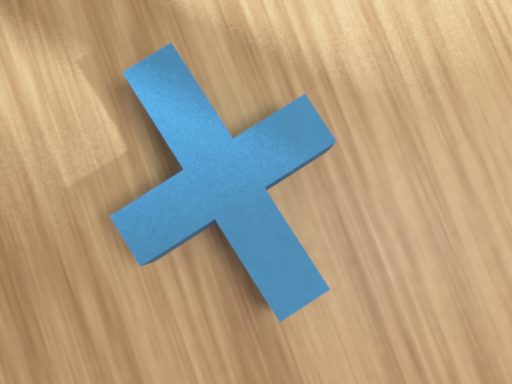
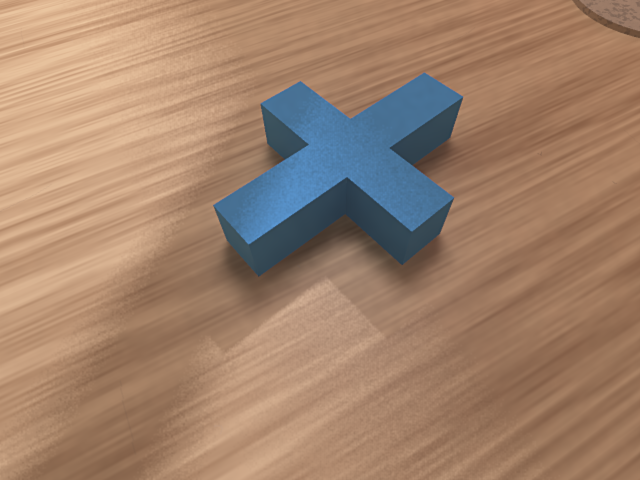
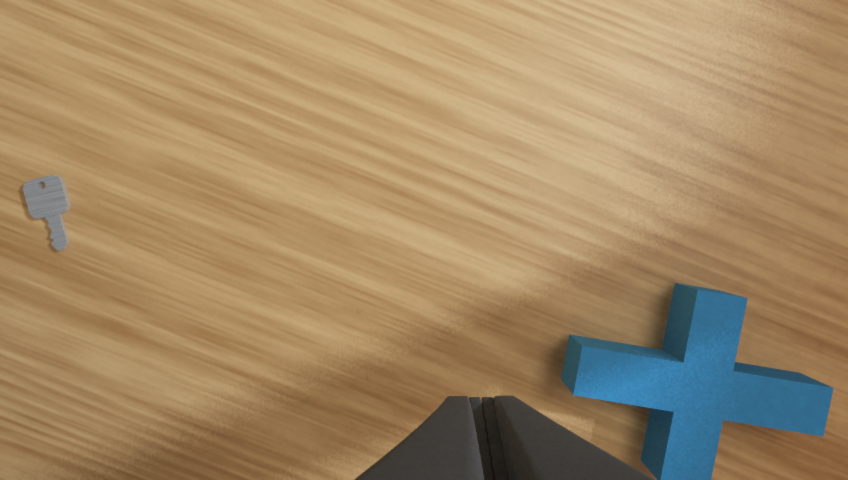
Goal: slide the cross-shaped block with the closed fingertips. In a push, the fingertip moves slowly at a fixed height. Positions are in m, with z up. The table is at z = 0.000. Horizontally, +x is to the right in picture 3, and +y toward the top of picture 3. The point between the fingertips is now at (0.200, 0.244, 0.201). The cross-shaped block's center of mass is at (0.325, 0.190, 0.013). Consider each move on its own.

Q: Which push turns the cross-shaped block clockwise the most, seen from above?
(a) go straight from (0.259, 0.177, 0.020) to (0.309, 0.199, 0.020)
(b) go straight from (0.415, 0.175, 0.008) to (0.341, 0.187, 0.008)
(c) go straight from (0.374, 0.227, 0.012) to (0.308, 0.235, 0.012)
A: (a)
